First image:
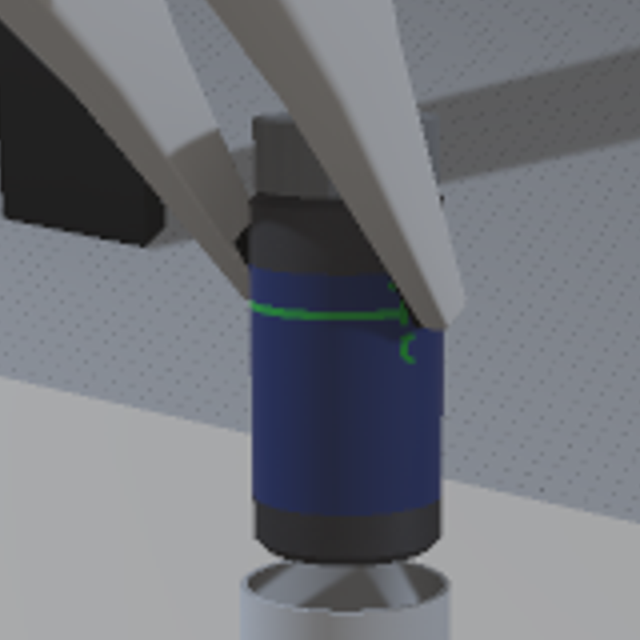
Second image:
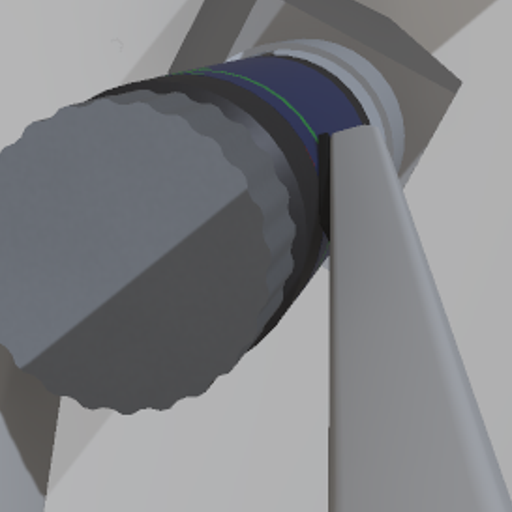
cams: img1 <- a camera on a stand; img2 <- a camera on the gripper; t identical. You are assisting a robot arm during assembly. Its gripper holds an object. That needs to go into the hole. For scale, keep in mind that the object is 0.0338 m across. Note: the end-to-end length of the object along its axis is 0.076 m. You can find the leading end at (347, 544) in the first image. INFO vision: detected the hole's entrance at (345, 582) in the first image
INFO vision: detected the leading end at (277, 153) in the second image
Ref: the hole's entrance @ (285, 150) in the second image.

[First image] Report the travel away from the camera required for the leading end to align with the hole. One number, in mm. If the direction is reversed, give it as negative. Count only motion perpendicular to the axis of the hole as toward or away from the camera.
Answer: 0.0
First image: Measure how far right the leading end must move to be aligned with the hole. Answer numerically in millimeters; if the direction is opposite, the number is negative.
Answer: -0.4
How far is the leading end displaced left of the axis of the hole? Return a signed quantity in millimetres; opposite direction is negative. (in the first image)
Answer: -0.4
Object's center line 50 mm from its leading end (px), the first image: (346, 267)
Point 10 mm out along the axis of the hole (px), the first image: (345, 529)
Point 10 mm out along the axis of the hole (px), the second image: (273, 158)
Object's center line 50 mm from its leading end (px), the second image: (190, 209)
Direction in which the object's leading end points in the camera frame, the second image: [0.21, -0.07, 0.97]
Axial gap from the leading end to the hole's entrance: 7.2 mm
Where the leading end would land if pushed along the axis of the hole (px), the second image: (286, 148)
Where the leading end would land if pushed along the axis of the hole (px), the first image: (347, 582)
